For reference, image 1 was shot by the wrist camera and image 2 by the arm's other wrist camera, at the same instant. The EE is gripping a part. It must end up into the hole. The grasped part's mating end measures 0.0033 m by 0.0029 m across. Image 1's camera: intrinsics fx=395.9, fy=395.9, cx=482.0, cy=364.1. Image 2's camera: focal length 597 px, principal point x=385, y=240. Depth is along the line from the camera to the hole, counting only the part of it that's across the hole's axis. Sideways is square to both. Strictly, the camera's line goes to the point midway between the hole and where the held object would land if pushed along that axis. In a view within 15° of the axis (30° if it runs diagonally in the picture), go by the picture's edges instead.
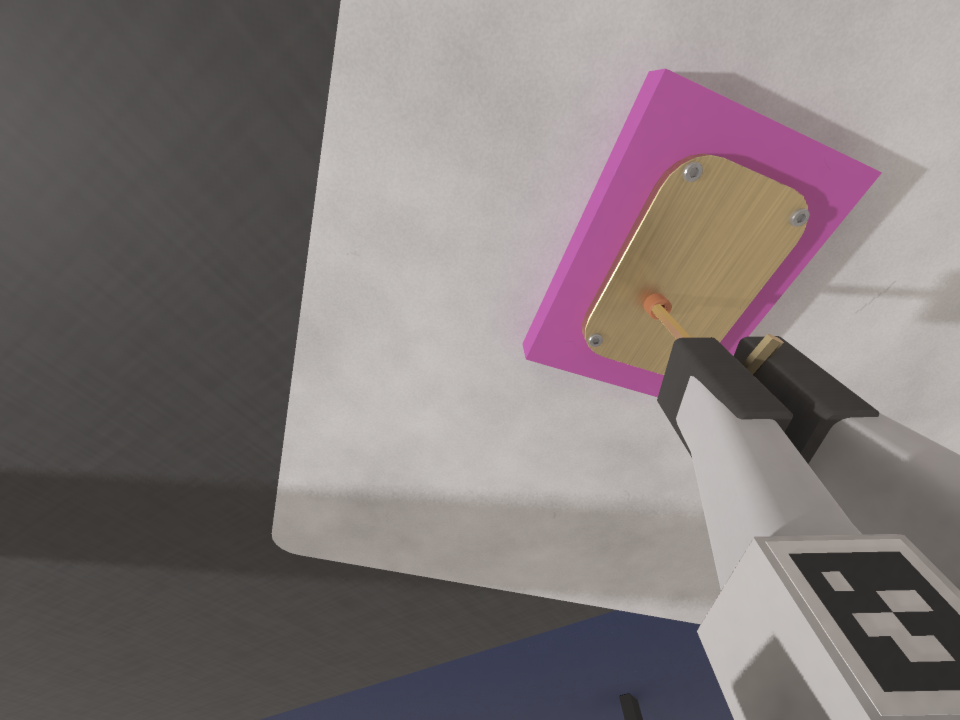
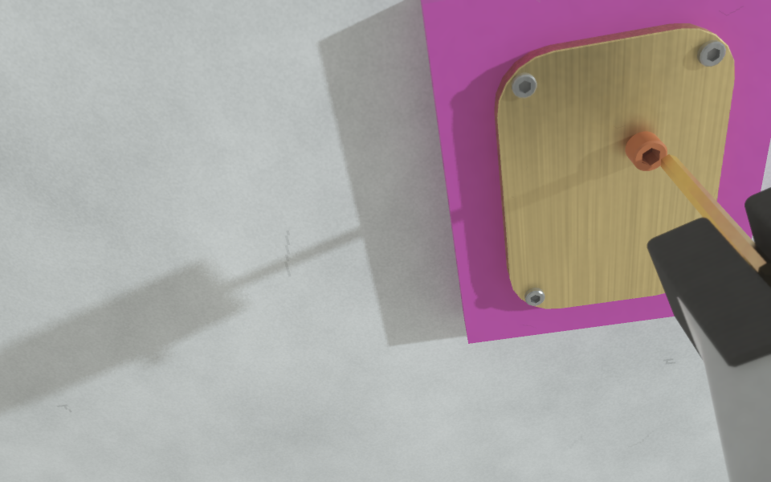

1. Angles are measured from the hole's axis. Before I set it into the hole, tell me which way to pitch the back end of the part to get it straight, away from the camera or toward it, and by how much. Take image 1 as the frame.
Toward the camera by 2°
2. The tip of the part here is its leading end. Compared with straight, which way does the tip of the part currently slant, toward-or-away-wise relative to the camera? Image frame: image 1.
Toward the camera
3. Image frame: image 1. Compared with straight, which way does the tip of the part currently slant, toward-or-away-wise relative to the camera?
Toward the camera
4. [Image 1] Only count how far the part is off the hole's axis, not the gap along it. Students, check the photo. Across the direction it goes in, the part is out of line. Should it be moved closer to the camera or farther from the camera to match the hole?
Farther
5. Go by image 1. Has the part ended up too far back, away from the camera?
No
